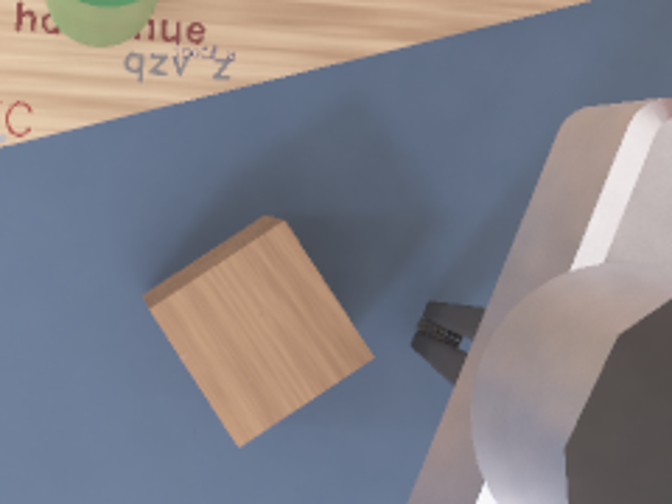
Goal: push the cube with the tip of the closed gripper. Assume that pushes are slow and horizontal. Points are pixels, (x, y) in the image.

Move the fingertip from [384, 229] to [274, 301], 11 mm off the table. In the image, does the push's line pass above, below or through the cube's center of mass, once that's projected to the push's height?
Through it

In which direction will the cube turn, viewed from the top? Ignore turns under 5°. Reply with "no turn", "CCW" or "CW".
no turn
